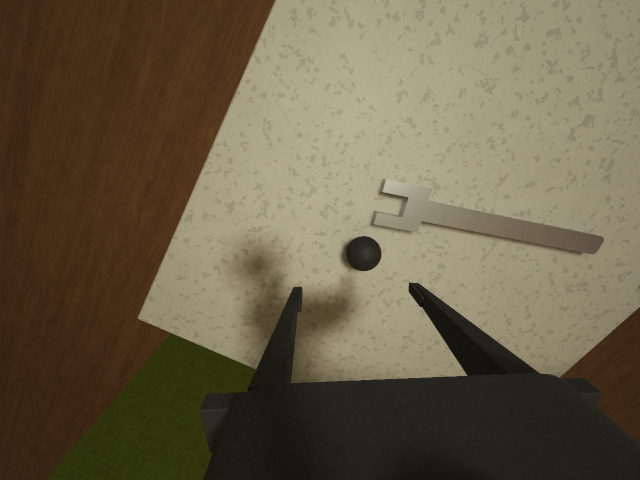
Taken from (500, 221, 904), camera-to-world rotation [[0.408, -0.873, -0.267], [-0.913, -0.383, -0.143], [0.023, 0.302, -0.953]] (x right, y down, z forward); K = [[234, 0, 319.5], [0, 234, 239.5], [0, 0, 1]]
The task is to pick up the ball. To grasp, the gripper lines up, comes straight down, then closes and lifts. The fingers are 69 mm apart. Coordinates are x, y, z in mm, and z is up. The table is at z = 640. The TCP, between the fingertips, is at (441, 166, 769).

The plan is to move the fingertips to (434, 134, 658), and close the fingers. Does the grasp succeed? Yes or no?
Yes

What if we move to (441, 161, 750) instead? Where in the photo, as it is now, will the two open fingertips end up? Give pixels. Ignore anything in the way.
(309, 279) and (403, 276)

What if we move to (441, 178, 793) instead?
(280, 304) and (406, 299)

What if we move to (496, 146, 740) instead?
(360, 216) and (456, 213)

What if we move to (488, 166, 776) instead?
(334, 229) and (455, 225)

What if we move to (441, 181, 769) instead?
(279, 282) and (387, 278)

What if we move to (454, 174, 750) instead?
(300, 256) and (397, 253)

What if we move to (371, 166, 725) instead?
(274, 329) and (350, 326)

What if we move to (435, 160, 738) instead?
(308, 279) and (395, 276)
